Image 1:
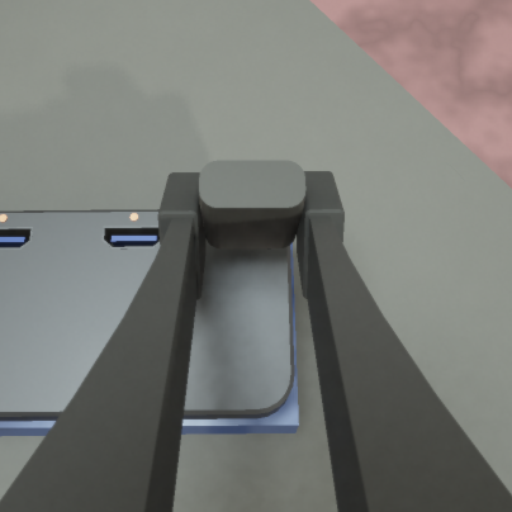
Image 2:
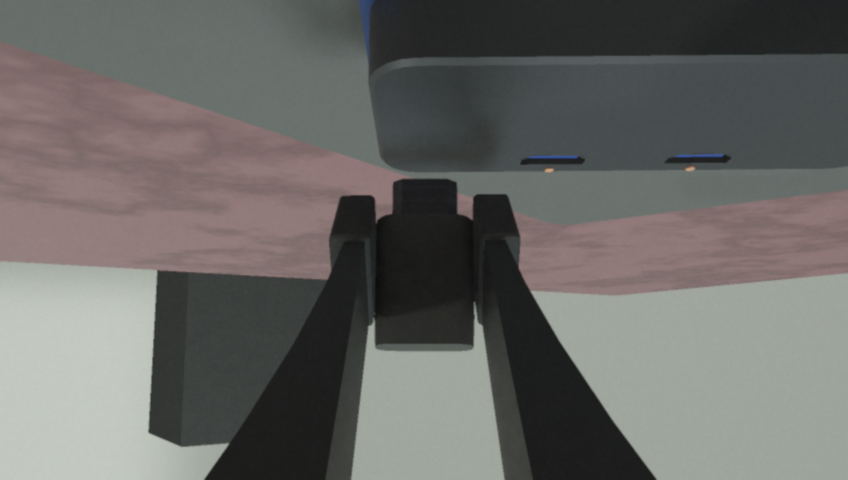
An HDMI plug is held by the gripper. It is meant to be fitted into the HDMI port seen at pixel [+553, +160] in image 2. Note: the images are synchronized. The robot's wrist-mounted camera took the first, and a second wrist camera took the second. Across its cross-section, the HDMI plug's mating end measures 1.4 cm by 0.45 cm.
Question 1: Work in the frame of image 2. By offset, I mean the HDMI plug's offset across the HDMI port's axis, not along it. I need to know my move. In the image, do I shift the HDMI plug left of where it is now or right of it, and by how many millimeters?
Right of it, 28.4 mm
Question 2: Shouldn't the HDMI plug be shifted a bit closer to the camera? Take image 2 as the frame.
No
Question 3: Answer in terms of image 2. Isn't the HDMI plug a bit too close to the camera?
Yes
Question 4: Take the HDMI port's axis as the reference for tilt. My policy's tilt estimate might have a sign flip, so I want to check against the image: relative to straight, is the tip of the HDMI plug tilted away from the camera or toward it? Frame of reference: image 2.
The tip is tilted away from the camera.
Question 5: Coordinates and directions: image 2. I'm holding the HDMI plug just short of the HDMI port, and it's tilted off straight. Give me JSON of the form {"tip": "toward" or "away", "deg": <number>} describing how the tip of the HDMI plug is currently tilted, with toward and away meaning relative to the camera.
{"tip": "away", "deg": 2}
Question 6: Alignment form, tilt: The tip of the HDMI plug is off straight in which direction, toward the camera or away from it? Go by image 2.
The tip is off straight by 2° away from the camera.
